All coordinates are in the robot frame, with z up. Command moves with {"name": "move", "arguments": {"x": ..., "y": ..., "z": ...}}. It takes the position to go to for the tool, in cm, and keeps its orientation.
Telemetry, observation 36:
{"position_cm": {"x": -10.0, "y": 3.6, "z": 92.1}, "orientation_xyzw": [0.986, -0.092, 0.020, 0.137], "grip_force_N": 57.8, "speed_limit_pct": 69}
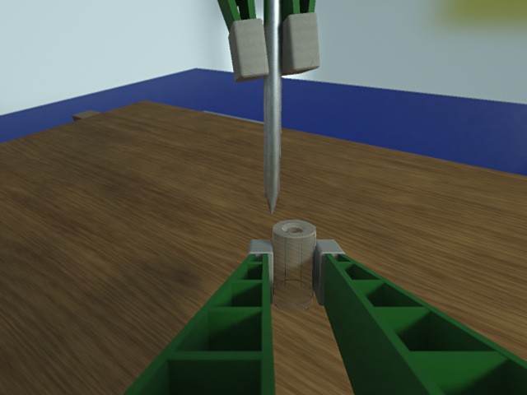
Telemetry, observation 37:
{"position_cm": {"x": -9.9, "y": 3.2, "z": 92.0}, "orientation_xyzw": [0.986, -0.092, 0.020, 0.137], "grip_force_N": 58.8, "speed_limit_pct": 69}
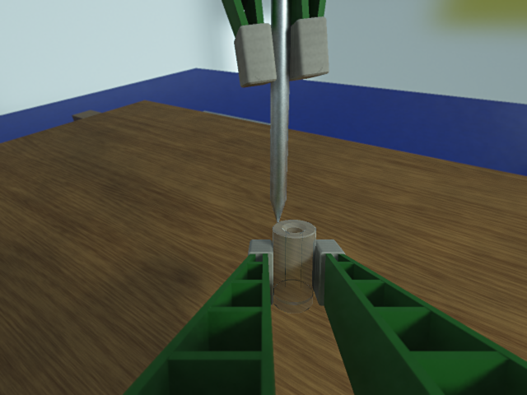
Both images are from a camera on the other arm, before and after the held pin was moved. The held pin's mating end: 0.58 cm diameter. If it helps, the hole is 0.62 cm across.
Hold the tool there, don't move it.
{"name": "move", "arguments": {"x": -9.9, "y": 3.2, "z": 92.0}}

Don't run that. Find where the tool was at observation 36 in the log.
{"x": -10.0, "y": 3.6, "z": 92.1}
